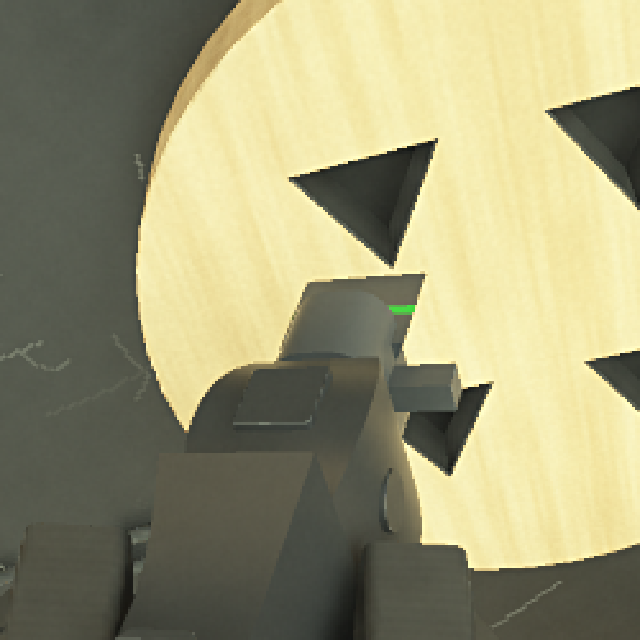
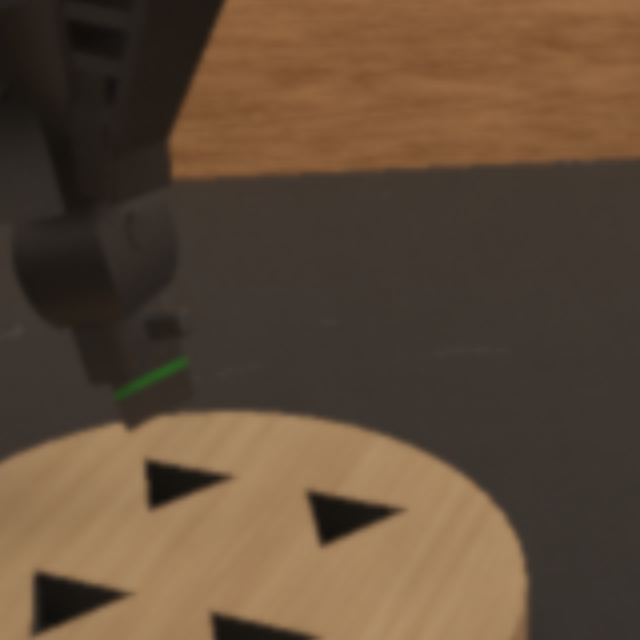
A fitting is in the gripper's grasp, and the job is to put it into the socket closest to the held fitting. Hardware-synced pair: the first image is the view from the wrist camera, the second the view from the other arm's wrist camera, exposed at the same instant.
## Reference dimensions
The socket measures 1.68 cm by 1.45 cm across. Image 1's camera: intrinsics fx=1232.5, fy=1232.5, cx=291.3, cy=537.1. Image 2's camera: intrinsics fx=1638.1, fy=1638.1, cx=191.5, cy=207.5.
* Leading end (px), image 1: (374, 304)
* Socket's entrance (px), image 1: (372, 197)
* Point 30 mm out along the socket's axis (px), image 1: (382, 354)
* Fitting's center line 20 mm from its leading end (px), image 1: (330, 428)
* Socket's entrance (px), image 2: (176, 481)
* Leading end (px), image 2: (150, 411)
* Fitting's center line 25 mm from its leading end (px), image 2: (102, 267)
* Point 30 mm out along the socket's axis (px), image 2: (164, 316)
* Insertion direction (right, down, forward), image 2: [0.06, 0.93, 0.35]
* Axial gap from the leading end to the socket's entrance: 15 mm
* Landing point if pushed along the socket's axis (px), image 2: (157, 493)
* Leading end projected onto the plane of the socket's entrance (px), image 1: (370, 231)

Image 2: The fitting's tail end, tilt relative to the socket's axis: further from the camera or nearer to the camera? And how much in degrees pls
7 degrees further

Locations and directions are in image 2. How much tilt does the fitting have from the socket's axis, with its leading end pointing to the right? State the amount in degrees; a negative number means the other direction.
13

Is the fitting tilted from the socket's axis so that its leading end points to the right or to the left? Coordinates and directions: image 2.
Right

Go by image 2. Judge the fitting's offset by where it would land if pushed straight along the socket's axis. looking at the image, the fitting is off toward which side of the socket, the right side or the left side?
the left side

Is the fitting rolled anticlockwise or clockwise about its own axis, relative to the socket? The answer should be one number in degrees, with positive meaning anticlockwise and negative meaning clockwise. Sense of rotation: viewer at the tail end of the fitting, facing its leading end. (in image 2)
-1

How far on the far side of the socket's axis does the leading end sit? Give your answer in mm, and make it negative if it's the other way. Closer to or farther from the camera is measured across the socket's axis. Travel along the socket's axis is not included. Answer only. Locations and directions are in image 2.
-3

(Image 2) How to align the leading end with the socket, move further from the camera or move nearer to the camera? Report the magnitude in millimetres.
3 mm further
